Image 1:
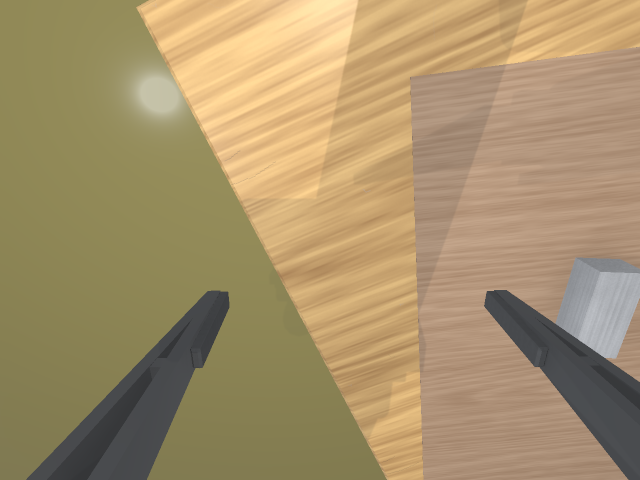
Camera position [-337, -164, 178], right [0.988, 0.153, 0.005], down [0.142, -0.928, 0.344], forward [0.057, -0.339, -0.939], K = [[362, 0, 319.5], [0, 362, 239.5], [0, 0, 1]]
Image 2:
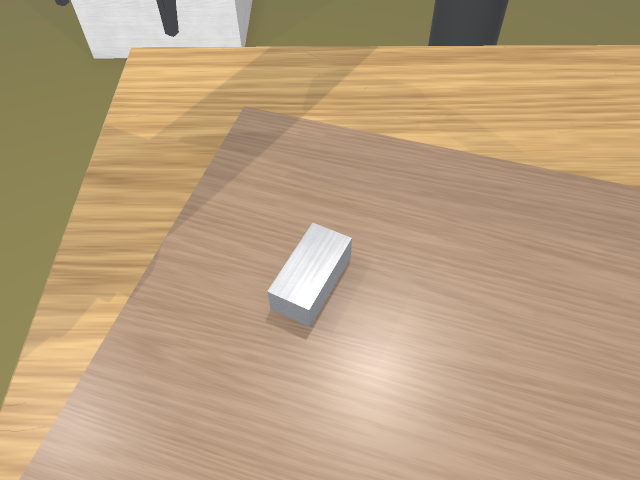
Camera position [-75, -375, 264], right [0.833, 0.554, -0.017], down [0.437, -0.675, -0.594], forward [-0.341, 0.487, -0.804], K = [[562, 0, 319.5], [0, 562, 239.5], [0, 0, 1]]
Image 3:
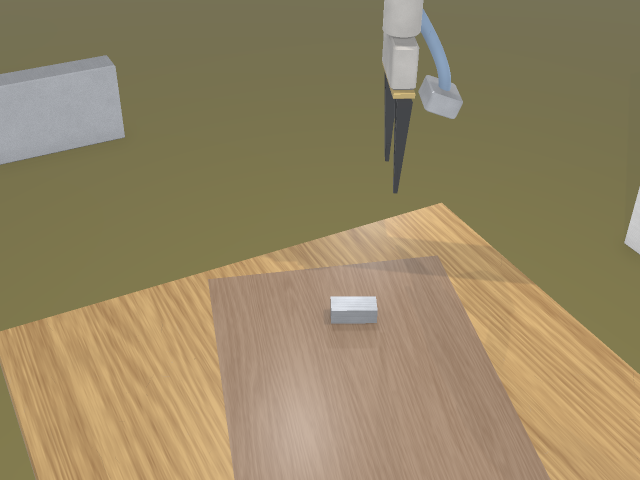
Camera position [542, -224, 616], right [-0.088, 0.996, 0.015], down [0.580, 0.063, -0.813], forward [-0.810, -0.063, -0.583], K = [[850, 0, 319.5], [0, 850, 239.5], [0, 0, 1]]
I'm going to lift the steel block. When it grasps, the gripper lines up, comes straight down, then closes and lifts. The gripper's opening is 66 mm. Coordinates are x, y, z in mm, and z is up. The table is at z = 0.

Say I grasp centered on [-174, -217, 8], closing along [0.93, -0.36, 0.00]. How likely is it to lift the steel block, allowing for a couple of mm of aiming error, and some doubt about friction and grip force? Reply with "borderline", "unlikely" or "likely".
unlikely
